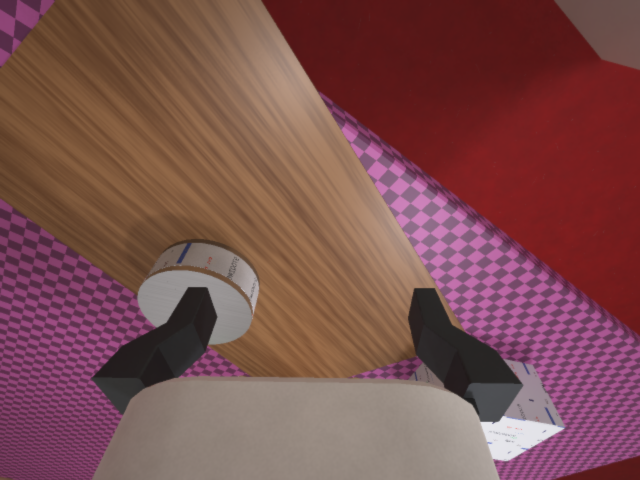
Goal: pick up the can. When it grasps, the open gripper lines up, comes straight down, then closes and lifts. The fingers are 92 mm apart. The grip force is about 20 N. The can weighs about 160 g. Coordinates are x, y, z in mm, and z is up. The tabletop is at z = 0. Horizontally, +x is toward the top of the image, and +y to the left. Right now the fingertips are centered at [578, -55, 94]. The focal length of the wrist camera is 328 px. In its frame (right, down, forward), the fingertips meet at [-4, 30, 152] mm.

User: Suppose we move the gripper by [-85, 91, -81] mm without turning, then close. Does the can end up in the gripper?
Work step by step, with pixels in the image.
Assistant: Open fingertips: [152, 294] and [262, 294]
Their height above the table: 12 mm
Way in: clear.
The fingers overlap it by 23 mm from their tips.
Width at the pads: 84 mm
Once gripped, the pads press on it head-on.
Weight: about 160 g
Center of mass: [202, 294], 6 mm horizontally from the middle of where it's gripped
The pads can hold that.
Answer: Yes.

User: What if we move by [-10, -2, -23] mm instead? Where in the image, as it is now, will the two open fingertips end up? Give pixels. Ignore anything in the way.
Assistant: [233, 282] and [403, 283]

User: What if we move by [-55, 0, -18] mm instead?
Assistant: [238, 340] and [389, 342]
